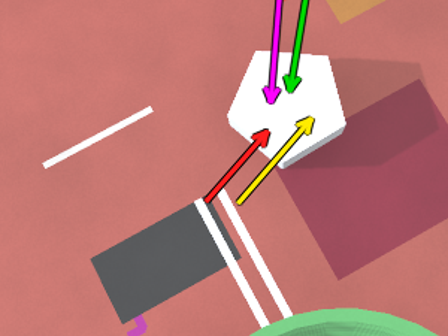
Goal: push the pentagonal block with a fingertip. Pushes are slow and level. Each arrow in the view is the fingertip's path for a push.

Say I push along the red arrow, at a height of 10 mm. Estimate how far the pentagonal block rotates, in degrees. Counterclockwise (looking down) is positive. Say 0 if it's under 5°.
0
